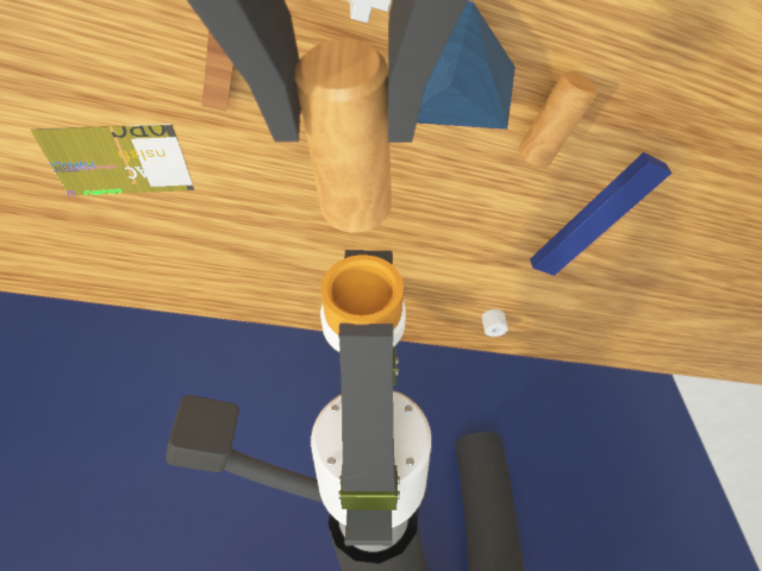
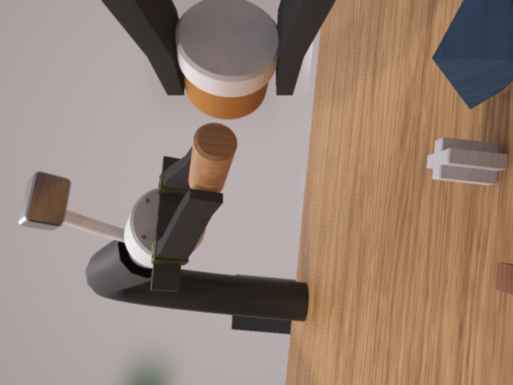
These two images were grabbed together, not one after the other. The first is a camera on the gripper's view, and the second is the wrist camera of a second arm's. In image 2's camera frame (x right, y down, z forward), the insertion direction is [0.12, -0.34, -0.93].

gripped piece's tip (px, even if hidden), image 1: [356, 207]
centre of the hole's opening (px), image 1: [362, 286]
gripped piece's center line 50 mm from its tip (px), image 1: [342, 87]
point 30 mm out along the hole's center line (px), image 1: [359, 238]
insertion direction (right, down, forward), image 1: [0.00, 0.60, 0.80]
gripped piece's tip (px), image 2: [216, 139]
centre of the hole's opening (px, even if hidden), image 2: [226, 83]
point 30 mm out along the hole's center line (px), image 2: [223, 121]
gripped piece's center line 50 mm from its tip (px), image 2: [207, 177]
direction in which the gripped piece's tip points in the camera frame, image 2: [0.21, -0.37, -0.91]
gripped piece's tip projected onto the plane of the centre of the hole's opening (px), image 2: [218, 83]
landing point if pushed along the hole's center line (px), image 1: [361, 293]
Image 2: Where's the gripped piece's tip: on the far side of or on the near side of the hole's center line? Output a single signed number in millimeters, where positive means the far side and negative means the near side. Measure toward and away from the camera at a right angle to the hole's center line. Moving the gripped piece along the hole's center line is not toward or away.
0
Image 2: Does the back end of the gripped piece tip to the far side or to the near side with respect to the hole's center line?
near side
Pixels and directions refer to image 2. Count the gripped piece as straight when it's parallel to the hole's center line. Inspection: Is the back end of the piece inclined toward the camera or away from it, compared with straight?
The back end is inclined 2° toward the camera.
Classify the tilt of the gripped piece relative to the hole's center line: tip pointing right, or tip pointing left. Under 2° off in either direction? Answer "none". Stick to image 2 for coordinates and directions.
right
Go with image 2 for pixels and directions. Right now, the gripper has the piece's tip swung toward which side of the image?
Right
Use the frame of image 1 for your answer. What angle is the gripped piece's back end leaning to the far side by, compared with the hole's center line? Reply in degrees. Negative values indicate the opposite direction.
-5
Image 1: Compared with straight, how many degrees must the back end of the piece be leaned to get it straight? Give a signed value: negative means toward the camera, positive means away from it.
+5°
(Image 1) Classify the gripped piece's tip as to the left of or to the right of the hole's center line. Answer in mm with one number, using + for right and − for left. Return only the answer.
-1
